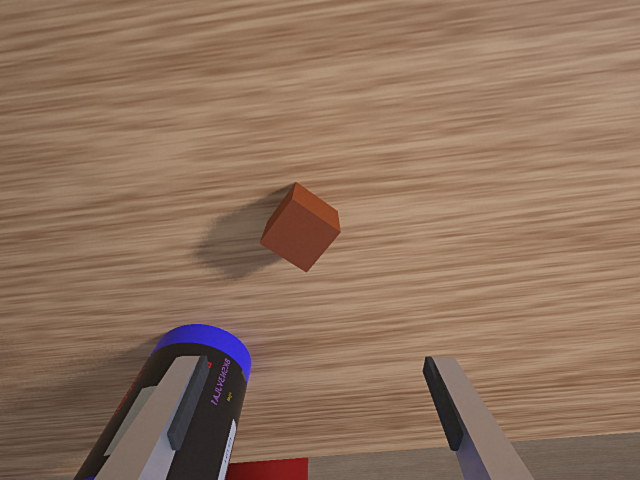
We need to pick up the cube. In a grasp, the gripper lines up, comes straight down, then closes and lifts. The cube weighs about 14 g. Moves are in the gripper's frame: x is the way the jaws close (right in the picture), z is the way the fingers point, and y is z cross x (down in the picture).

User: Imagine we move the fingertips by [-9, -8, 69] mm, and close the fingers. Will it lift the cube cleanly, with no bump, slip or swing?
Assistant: Yes.

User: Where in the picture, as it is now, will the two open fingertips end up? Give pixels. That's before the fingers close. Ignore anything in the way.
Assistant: [233, 230] and [363, 231]

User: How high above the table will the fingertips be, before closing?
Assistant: 16 mm
